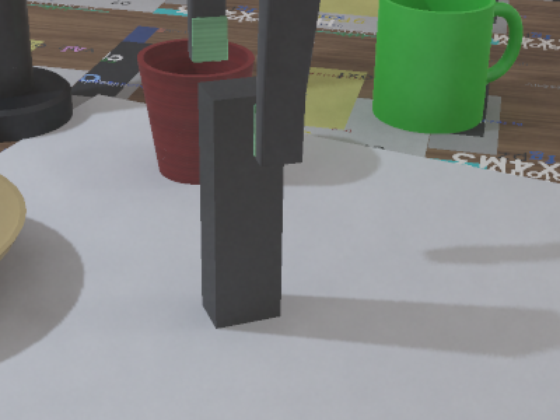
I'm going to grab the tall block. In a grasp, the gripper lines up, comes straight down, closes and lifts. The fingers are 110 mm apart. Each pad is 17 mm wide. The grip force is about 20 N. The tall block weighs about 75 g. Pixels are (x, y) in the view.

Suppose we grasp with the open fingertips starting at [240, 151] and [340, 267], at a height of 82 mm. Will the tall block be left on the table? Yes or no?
Yes
